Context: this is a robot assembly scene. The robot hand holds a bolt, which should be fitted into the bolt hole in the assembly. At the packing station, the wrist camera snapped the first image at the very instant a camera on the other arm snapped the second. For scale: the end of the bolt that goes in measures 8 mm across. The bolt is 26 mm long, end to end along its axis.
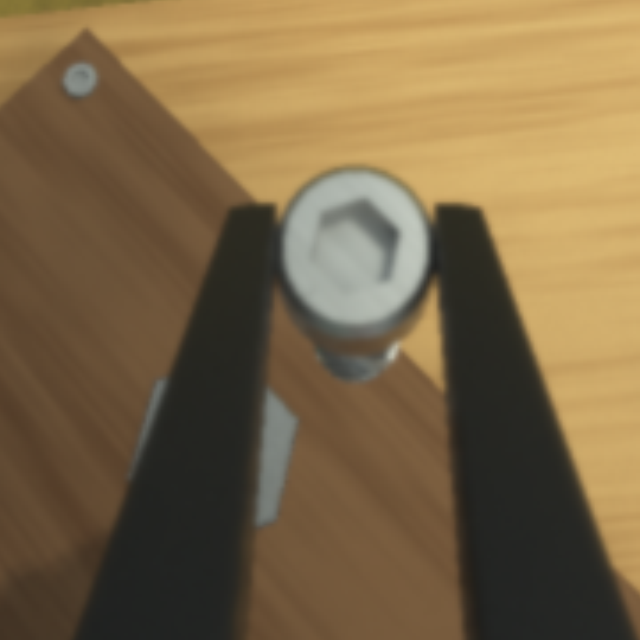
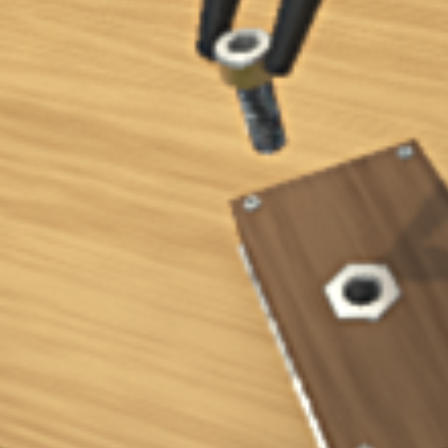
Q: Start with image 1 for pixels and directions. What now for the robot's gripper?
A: Shift the bolt 17 mm left and 2 mm down in the image. Then guide it straight in.
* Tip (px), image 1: (355, 334)
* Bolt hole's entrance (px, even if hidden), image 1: (213, 447)
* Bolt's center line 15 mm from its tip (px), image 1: (355, 286)
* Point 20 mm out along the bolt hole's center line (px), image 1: (195, 415)
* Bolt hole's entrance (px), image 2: (362, 289)
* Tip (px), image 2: (269, 143)
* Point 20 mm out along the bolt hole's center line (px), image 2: (354, 235)
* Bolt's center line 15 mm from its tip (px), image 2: (255, 88)
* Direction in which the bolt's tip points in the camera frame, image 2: [0.11, 0.62, 0.78]
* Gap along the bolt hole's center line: 45 mm
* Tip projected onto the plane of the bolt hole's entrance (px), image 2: (300, 277)
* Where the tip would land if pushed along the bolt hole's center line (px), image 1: (360, 425)
